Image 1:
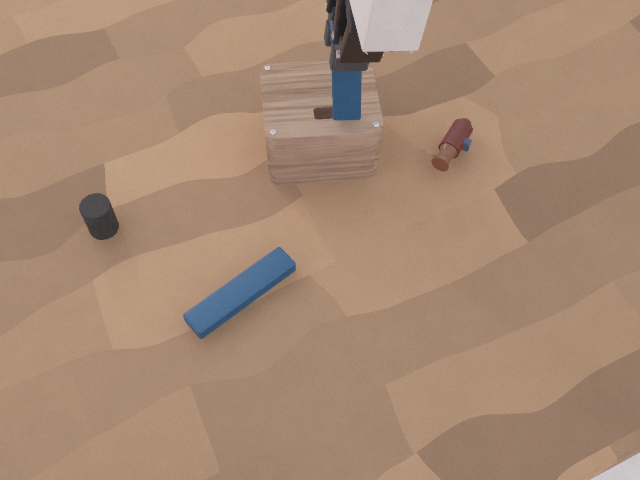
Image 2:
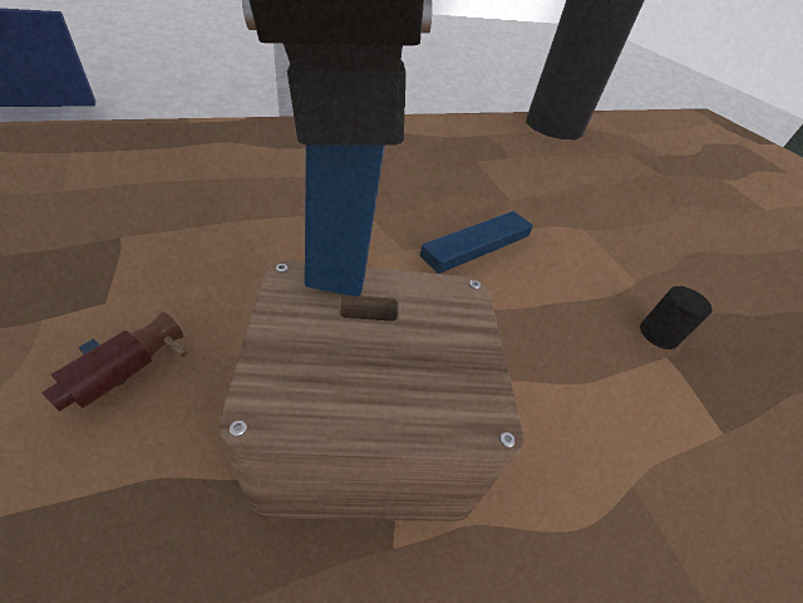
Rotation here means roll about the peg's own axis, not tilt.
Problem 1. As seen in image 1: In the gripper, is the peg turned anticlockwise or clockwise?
Clockwise
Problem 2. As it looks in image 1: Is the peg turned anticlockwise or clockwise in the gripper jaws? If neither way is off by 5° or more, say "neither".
Clockwise
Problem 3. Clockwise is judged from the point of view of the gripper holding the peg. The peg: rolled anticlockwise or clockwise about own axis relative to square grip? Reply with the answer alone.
Clockwise
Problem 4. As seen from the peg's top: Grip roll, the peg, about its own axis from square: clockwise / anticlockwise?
Clockwise
